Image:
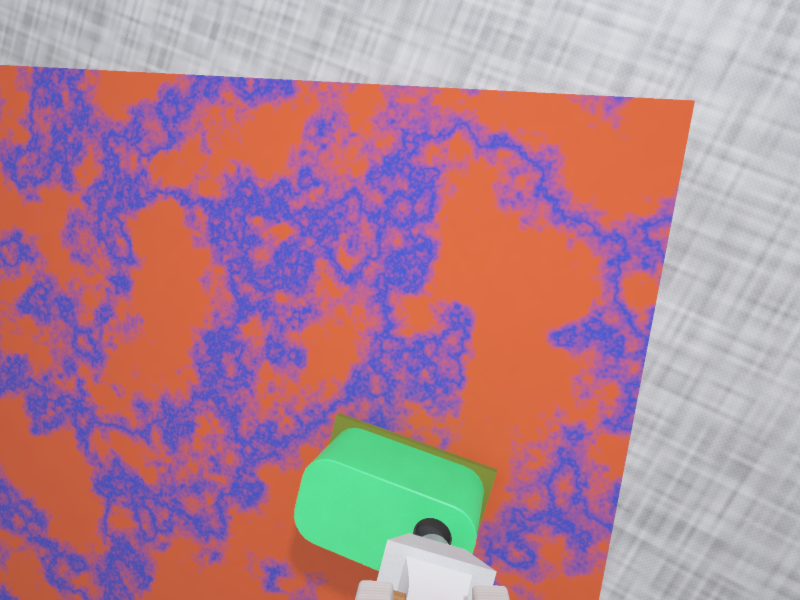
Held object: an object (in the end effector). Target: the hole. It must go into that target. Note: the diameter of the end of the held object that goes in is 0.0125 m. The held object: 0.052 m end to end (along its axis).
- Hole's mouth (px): (432, 536)
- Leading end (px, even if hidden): (432, 550)
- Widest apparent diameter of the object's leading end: 34 px
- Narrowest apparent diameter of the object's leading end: 33 px
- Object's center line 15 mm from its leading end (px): (432, 574)
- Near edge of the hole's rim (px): (437, 521)
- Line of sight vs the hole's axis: 32.9°
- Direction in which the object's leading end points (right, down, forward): [0.07, -0.01, 1.00]
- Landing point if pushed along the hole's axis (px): (434, 543)
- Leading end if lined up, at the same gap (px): (429, 543)
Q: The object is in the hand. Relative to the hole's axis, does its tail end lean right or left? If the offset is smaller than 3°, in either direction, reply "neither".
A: Right
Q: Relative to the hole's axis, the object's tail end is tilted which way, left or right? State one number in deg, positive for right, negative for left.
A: 8.1
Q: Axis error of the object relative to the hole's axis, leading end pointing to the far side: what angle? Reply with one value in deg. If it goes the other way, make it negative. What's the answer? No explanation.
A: 8.7
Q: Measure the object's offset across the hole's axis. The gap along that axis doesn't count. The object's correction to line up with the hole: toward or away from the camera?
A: Toward
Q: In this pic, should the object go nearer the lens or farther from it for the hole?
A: Nearer
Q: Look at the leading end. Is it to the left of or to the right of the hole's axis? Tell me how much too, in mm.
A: 1.5 mm right
